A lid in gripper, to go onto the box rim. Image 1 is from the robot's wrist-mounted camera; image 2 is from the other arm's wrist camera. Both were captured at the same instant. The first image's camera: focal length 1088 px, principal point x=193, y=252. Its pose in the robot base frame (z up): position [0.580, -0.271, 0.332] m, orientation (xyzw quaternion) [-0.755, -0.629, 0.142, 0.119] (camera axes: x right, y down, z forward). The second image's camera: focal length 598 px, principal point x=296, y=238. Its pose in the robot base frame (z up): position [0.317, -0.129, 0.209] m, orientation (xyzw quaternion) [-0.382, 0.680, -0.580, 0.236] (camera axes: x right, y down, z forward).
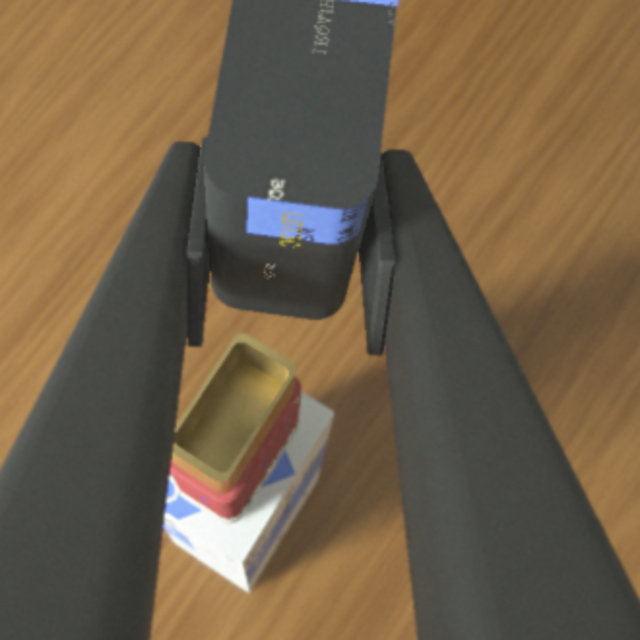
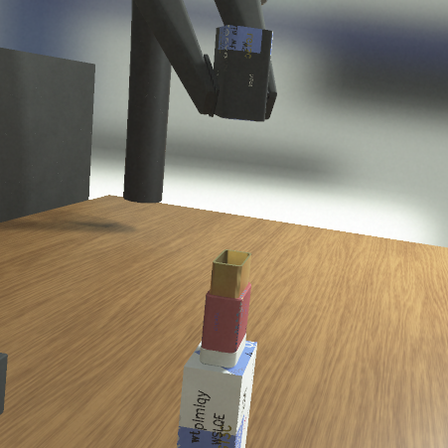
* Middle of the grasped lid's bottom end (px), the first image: x=289, y=208
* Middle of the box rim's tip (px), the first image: x=231, y=405
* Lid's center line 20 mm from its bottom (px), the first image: x=297, y=134
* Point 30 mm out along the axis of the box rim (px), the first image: x=225, y=361
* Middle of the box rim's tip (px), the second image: x=232, y=257
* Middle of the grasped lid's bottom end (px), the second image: x=236, y=116
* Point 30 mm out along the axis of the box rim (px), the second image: x=239, y=191
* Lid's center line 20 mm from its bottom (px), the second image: x=240, y=65
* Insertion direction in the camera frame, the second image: [-0.12, 0.97, 0.22]
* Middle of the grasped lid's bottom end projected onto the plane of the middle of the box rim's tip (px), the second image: x=221, y=265
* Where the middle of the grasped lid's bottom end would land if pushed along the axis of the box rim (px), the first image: x=283, y=342

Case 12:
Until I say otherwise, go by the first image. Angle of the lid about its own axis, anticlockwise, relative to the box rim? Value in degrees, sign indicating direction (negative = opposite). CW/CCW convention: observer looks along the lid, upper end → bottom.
24

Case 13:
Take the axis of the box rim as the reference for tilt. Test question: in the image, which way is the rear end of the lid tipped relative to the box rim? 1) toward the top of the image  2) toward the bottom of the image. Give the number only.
1

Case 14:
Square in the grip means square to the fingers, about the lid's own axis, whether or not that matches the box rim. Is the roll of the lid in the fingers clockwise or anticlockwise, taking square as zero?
Clockwise

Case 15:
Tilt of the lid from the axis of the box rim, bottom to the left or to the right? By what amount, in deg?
2 deg left

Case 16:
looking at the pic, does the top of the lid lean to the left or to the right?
right

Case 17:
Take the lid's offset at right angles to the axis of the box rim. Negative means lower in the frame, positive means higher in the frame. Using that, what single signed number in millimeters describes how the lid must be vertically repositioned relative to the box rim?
-11.7 mm

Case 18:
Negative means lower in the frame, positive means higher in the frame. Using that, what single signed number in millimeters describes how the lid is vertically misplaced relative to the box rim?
+11.7 mm

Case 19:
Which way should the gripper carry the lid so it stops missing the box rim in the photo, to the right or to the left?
It should carry it to the left.

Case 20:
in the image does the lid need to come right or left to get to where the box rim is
left
